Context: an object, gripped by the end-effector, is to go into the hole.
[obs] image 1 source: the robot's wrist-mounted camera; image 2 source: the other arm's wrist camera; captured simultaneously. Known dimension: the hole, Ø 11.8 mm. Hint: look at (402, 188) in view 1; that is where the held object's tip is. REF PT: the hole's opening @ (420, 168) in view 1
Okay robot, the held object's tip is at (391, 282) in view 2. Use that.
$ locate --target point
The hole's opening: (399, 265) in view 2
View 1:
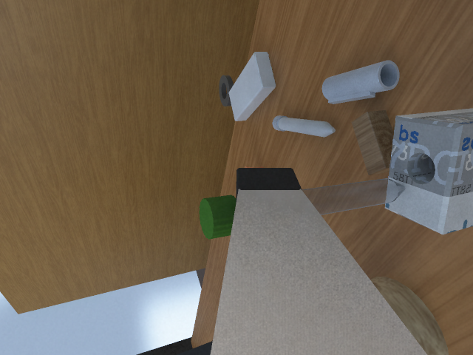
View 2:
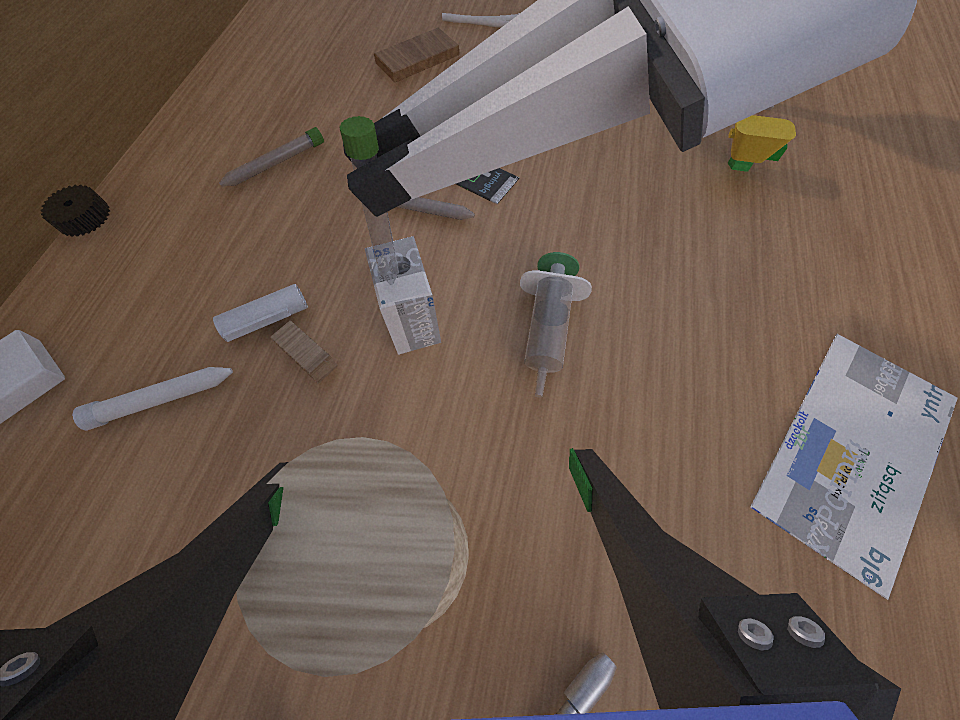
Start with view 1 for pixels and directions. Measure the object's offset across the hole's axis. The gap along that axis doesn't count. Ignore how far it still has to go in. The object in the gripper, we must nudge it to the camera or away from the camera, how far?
To the camera, 9.8 mm.
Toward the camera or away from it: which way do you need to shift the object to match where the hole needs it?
Toward
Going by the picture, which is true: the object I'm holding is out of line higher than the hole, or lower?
lower
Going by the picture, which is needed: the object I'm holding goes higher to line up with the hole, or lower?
higher
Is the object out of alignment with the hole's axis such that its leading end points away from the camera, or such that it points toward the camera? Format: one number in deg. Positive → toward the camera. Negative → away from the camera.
-5
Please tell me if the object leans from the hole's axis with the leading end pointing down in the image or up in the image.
down
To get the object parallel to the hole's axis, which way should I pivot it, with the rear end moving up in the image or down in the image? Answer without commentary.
down
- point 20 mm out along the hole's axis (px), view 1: (378, 176)
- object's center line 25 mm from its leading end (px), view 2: (383, 247)
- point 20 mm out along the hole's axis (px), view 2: (392, 239)
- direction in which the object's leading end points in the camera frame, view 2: [-0.03, 0.50, 0.86]
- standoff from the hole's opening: 0.3 mm
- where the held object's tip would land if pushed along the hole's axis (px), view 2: (391, 283)
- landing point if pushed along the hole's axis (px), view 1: (403, 188)
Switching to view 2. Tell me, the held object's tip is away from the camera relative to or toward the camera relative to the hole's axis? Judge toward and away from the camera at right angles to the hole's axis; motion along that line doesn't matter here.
toward
